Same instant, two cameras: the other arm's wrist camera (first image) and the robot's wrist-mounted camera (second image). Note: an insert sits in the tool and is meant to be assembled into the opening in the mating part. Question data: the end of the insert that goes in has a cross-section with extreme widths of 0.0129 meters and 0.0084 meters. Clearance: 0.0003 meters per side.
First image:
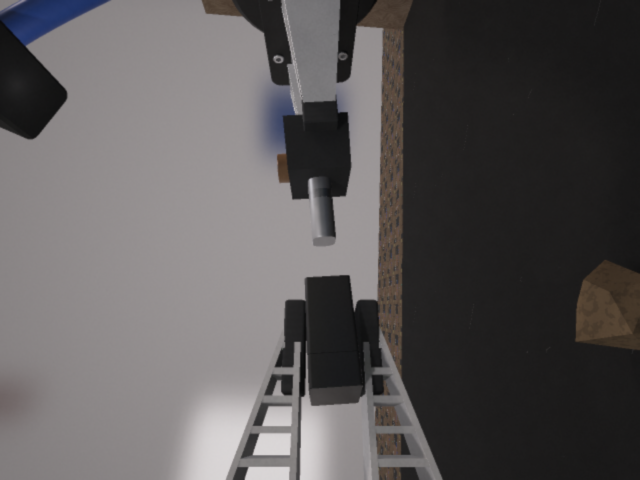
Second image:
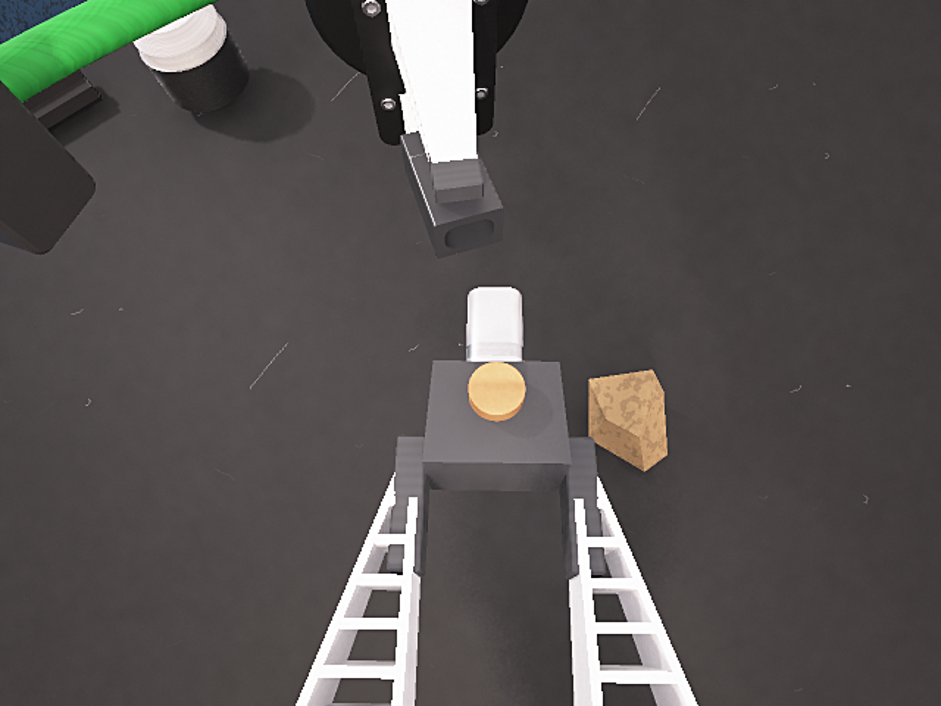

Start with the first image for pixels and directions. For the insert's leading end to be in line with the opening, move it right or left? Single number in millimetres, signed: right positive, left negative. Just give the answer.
0

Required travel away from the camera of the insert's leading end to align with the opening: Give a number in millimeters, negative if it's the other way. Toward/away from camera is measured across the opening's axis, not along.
0

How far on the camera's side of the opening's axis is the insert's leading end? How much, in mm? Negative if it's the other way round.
0

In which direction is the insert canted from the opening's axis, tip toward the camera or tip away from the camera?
away
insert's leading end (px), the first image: (324, 241)
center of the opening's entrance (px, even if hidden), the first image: (327, 290)
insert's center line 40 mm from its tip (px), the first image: (316, 142)
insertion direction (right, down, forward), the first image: [0.06, 0.79, -0.62]
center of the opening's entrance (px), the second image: (469, 234)
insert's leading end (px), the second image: (494, 296)
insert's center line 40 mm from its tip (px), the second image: (495, 461)
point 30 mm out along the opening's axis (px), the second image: (510, 333)
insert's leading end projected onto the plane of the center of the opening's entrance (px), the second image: (469, 234)
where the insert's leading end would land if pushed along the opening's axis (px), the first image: (327, 290)
